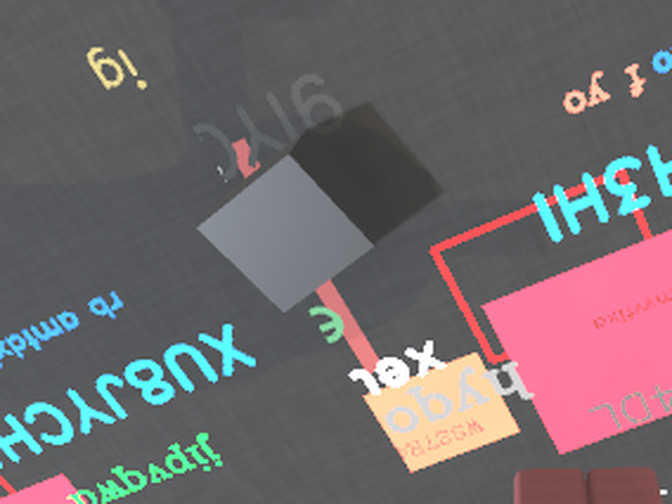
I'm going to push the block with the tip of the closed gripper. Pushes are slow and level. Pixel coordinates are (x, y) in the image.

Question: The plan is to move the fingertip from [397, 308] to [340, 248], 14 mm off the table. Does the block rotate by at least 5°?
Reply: Yes
